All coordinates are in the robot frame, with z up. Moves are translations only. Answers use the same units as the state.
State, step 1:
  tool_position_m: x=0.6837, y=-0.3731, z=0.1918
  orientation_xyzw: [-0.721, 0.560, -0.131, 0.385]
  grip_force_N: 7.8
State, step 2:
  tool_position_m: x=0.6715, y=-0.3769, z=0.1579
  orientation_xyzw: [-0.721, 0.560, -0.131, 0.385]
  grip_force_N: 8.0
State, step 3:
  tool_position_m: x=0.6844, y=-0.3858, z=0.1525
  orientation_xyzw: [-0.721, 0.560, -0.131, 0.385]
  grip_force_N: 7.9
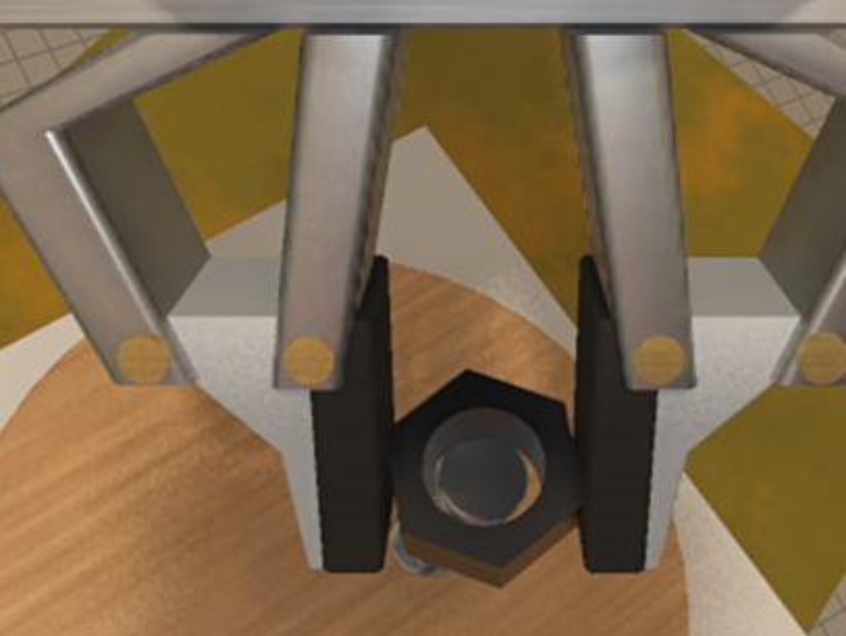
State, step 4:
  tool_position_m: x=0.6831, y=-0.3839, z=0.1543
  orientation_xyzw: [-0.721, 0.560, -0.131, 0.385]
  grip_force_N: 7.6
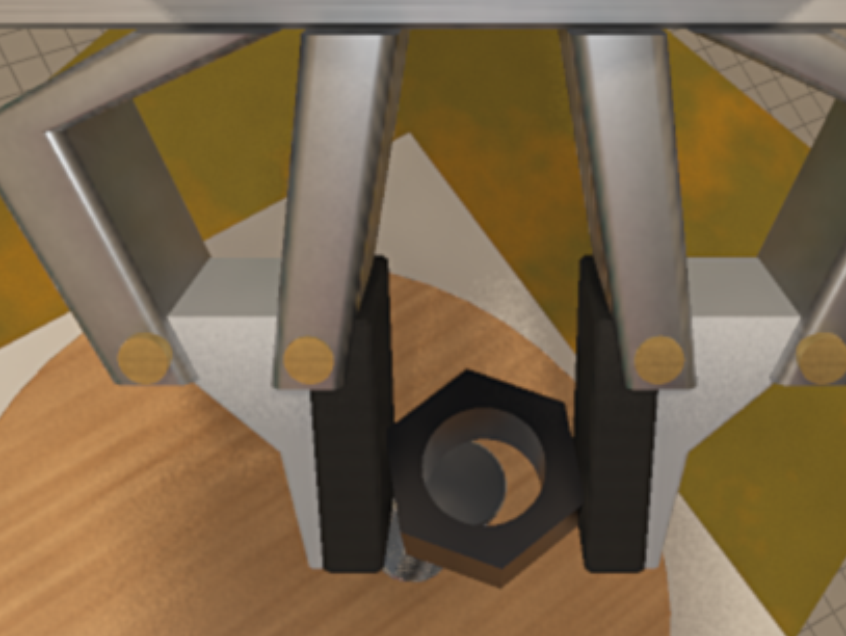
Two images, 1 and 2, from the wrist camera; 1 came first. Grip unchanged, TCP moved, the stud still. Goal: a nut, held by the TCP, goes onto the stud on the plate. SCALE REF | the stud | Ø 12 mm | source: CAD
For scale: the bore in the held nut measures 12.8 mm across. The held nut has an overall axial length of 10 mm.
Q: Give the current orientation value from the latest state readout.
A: [-0.721, 0.560, -0.131, 0.385]
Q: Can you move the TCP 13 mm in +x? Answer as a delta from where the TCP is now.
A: x=0.0130, y=0.0000, z=0.0000
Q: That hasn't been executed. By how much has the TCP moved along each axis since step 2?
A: x=0.0116, y=-0.0070, z=-0.0036
